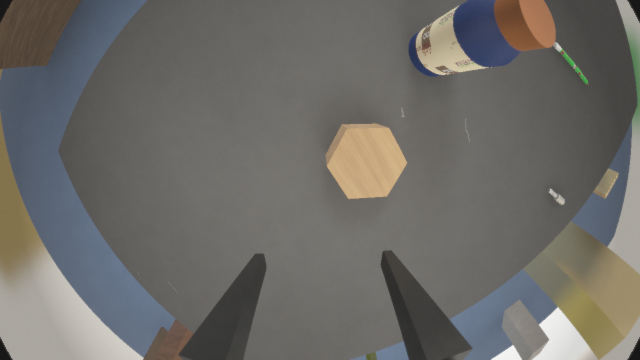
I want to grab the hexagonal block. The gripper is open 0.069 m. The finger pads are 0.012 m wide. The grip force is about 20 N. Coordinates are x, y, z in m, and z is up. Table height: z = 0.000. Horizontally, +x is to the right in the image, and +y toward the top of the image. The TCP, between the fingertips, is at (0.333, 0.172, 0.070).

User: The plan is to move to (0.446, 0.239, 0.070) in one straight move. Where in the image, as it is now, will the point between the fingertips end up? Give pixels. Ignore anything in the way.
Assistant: (507, 154)

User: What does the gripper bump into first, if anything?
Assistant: Nothing

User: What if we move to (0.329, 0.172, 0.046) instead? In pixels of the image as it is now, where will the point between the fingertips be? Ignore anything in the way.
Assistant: (316, 238)

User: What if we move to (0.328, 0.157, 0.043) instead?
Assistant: (314, 252)
